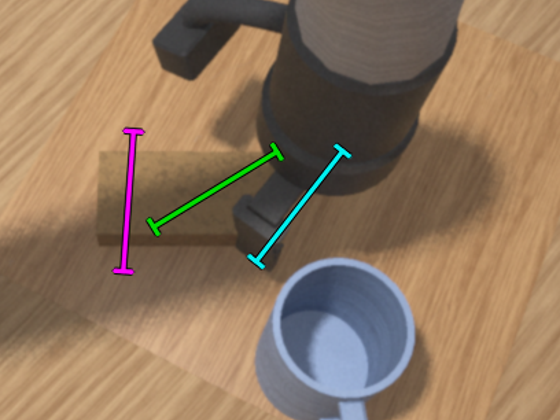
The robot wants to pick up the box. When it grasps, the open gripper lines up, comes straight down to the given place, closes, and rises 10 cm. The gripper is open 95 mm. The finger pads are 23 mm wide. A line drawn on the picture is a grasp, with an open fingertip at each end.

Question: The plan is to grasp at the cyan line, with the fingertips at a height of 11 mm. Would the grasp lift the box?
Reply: No
